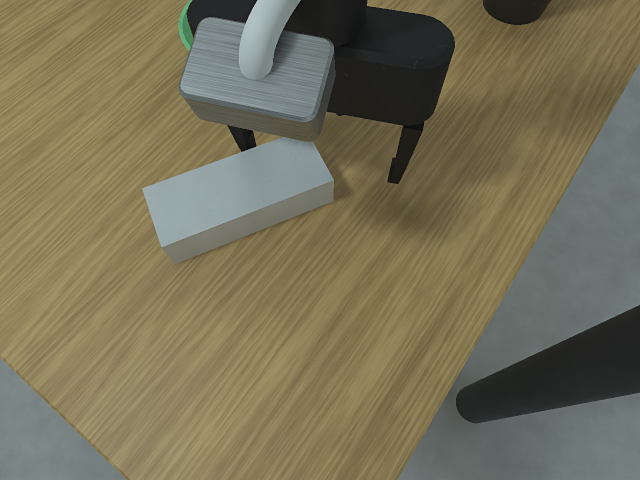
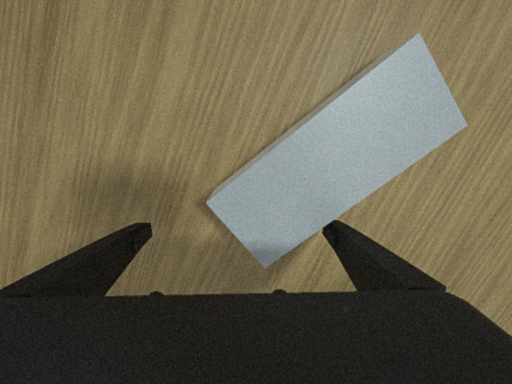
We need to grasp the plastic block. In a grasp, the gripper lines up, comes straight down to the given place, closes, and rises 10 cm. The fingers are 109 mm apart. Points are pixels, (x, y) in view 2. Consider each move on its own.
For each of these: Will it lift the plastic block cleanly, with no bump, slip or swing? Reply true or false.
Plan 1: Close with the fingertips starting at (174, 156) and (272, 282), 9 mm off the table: false
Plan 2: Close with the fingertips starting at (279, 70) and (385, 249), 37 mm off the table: false
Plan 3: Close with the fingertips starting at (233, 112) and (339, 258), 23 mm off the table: true
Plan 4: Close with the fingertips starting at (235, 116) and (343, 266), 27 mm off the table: true
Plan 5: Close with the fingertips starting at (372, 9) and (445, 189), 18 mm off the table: true
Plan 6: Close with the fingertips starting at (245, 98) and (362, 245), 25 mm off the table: true
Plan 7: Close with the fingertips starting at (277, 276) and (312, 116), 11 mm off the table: false
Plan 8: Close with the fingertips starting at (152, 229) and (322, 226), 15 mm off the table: false
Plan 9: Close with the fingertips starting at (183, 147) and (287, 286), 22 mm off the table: true
